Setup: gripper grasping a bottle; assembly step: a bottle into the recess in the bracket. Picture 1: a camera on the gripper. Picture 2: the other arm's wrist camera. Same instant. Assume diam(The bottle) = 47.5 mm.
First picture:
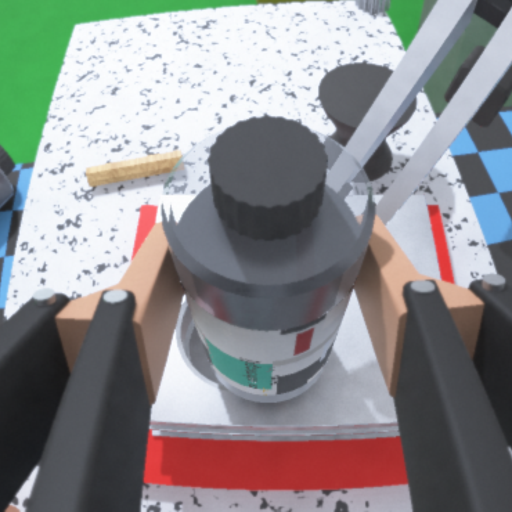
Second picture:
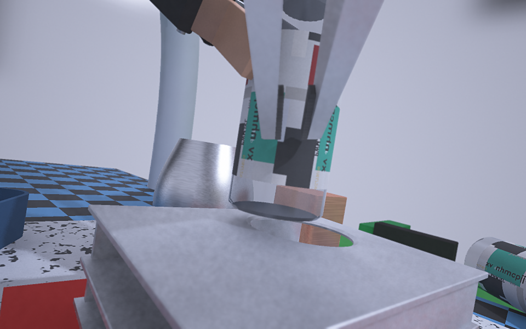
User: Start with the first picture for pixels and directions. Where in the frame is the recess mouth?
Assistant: [242, 327]

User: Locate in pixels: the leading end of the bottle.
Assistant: [267, 345]

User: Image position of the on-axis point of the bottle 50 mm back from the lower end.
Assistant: [267, 291]

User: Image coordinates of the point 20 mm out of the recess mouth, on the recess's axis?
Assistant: [238, 308]

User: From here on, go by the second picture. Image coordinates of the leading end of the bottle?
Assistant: [274, 210]

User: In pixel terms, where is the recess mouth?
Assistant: [301, 228]

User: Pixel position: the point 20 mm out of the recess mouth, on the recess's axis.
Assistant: [308, 189]

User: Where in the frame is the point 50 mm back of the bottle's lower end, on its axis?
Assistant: [290, 111]

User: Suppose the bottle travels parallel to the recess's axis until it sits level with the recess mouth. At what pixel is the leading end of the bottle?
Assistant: [272, 223]

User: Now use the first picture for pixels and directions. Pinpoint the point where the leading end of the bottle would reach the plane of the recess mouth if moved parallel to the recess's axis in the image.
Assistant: [268, 350]

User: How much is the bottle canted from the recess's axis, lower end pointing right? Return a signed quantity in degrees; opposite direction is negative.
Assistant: -1

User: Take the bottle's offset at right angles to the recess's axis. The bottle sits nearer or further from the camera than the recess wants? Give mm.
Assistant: Nearer, 11.2 mm.

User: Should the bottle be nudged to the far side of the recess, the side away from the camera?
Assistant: Yes

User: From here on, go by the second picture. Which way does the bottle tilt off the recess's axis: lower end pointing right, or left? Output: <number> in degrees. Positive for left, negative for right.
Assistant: -1
